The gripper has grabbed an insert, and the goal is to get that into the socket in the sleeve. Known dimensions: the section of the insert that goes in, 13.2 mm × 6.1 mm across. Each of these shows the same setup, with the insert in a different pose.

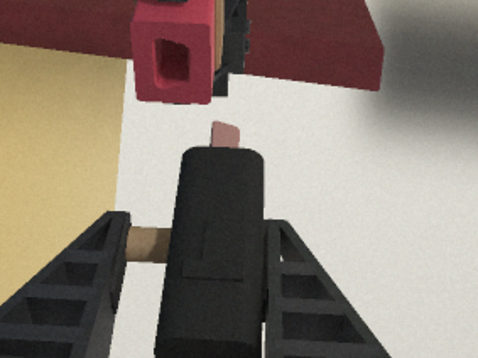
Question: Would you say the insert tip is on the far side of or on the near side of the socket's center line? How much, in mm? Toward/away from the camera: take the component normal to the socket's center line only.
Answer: 8.6 mm to the far side
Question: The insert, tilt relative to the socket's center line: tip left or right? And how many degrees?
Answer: 0°
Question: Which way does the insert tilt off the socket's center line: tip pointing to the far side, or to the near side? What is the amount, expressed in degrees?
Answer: 0°
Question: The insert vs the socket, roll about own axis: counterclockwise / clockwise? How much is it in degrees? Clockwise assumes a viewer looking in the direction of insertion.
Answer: 0°
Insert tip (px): [225, 140]
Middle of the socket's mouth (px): [171, 64]

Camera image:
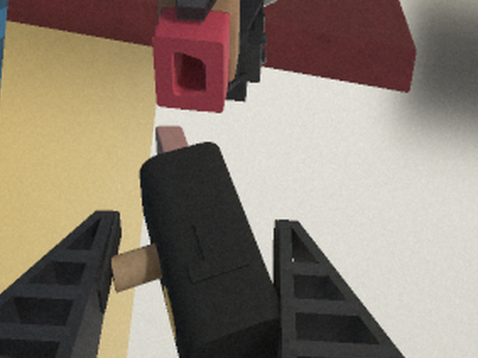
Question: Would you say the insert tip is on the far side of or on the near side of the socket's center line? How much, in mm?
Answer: 5.0 mm to the near side
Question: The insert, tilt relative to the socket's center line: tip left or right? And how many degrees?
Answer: 25° left
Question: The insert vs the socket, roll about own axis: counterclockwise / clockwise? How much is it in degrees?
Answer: 0°
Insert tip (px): [169, 143]
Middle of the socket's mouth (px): [188, 75]

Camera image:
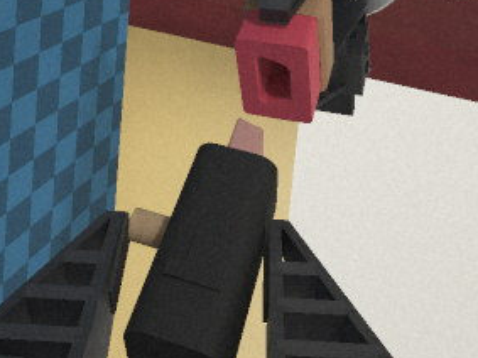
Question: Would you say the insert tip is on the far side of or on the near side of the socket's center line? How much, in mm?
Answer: 1.6 mm to the near side
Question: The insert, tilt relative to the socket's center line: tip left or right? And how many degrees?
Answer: 1° left
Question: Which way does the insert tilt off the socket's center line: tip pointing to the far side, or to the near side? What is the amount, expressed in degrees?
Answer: 3° to the near side
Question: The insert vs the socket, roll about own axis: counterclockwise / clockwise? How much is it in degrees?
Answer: 7° clockwise
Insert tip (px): [250, 139]
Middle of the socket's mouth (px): [273, 82]

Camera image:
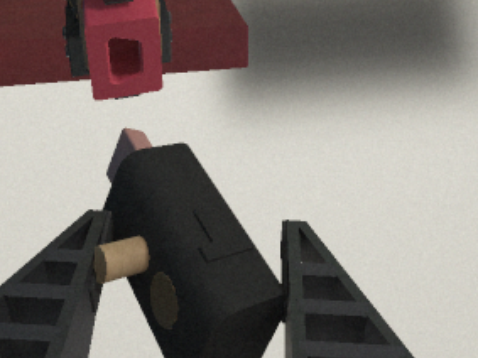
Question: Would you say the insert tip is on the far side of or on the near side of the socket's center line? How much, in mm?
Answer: 0.5 mm to the far side
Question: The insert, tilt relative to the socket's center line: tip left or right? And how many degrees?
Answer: 18° left
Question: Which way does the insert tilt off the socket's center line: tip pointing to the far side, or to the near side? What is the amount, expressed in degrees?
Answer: 1° to the near side
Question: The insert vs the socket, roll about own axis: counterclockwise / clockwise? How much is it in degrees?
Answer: 23° clockwise
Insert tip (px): [126, 149]
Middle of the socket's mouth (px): [125, 60]
